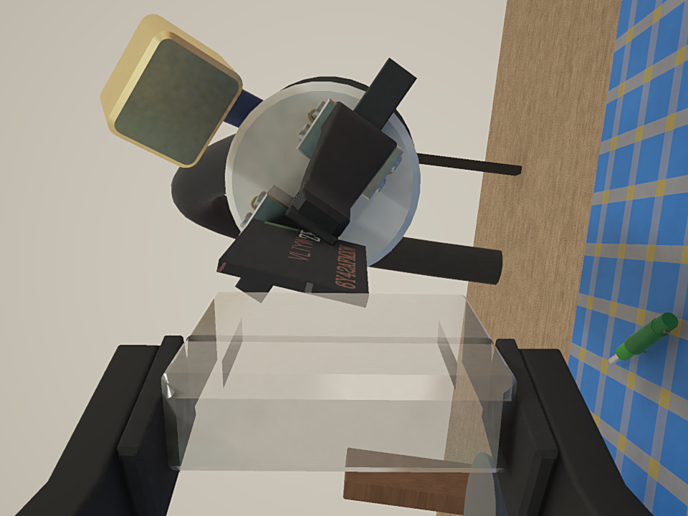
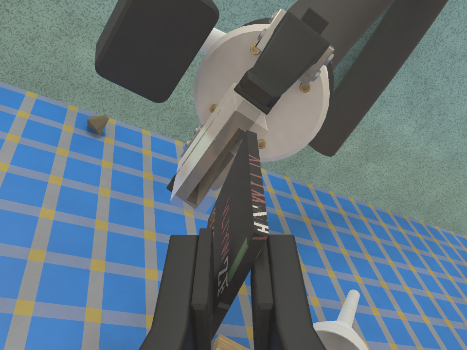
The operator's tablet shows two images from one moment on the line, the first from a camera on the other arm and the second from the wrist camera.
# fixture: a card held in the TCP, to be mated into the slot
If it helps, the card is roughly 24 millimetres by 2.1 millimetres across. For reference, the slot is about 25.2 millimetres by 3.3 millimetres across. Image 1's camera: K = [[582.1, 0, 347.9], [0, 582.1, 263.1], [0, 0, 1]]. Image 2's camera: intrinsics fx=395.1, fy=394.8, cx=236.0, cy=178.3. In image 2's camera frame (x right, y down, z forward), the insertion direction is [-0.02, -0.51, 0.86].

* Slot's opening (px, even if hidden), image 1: (340, 330)
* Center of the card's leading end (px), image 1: (292, 284)
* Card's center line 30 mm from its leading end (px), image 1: (307, 239)
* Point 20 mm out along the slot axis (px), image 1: (340, 282)
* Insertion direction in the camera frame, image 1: [0.01, 0.28, -0.96]
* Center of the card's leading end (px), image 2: (230, 179)
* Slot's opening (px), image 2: (216, 168)
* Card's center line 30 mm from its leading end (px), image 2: (229, 284)
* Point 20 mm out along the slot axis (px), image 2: (214, 214)
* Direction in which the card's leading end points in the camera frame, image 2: [-0.01, -0.52, 0.85]
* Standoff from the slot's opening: 17 mm
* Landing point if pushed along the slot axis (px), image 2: (230, 145)
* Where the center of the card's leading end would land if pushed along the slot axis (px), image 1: (282, 324)
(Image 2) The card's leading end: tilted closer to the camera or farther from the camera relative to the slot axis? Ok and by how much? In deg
Closer, 1°
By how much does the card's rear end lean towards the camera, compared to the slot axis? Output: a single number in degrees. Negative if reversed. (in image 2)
-1
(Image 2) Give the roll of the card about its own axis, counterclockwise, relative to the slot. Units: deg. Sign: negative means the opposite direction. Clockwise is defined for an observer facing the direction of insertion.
+13
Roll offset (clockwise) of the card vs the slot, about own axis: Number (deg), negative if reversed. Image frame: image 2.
-13
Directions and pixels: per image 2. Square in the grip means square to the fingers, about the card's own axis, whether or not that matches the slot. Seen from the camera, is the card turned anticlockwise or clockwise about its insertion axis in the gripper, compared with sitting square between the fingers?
Clockwise
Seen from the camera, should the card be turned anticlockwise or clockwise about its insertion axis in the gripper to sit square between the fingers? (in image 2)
Anticlockwise
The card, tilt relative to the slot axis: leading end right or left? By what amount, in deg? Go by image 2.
Right, 1°
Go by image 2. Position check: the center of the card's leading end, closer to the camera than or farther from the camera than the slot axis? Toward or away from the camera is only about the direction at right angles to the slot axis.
Closer
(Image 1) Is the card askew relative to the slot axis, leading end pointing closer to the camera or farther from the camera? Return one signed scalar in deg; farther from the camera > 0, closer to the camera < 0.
0
